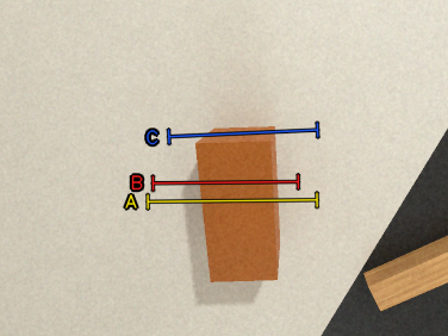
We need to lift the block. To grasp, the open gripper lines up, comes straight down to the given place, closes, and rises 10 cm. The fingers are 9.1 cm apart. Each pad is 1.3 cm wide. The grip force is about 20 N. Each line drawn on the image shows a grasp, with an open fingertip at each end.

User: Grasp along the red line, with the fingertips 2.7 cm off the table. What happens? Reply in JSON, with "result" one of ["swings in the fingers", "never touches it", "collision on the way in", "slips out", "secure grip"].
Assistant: {"result": "secure grip"}
